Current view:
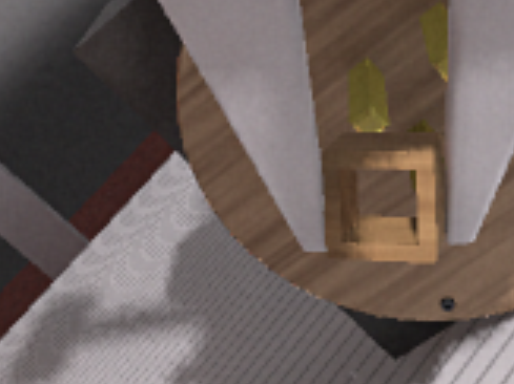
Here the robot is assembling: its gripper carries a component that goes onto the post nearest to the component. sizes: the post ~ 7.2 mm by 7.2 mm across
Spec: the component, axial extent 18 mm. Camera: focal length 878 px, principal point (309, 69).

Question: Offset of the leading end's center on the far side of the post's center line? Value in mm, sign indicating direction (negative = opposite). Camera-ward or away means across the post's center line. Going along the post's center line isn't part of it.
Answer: 1
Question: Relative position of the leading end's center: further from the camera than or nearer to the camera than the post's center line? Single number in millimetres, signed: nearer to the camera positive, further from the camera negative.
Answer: -1
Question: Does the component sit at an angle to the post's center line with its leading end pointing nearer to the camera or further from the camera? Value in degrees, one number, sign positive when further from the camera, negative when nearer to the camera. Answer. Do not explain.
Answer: 16
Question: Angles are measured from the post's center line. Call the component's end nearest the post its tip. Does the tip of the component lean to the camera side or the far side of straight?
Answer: It leans to the far side, by 16°.
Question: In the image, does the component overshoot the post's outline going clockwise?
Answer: Yes.
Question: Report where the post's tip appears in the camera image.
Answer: (369, 126)
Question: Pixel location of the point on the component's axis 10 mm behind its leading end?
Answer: (384, 195)
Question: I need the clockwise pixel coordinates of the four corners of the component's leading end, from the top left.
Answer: (339, 131), (443, 132), (446, 233), (344, 230)
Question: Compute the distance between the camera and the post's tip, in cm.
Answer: 21.8 cm
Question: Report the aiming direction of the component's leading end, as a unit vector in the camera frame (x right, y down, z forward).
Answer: [0.25, -0.15, 0.96]
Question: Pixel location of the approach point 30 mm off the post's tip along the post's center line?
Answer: (373, 190)
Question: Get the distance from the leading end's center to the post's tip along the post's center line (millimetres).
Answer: 25
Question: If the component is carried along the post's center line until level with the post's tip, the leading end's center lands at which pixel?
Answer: (386, 129)
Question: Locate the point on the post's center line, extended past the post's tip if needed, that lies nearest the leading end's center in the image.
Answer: (372, 179)
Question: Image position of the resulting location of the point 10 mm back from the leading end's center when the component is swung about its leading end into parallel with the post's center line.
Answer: (395, 207)
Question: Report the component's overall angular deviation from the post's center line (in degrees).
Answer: 20
